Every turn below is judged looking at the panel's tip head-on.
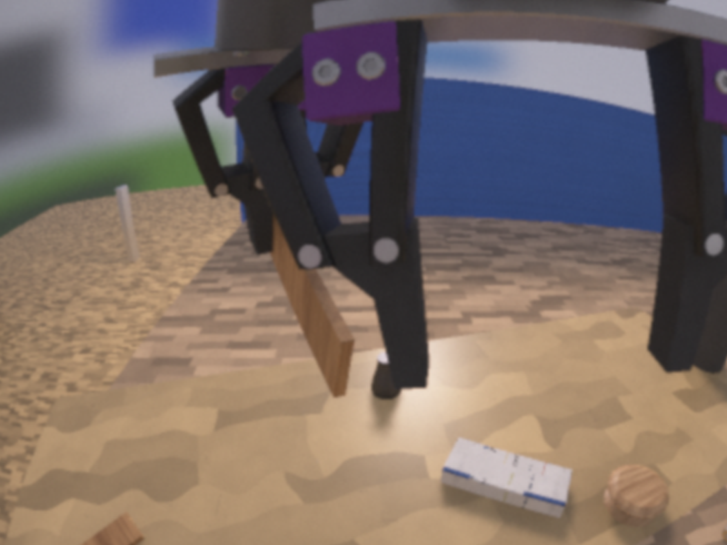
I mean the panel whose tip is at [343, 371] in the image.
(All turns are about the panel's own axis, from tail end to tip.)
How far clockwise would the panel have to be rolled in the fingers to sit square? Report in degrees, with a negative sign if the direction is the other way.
-5

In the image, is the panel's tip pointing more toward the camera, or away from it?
toward
